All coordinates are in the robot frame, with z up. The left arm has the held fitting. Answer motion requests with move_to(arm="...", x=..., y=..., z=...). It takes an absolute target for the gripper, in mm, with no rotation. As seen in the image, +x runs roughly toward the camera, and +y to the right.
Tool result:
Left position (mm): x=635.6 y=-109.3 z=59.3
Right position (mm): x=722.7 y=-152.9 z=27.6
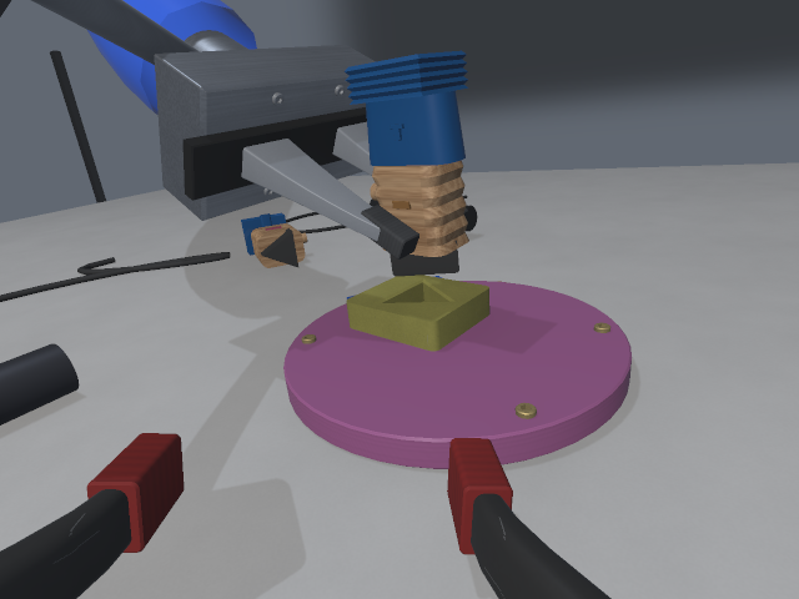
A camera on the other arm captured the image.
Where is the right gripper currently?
x=722.7 y=-152.9 z=27.6
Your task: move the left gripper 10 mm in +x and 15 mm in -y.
move_to(arm="left", x=645.6, y=-124.3, z=59.3)
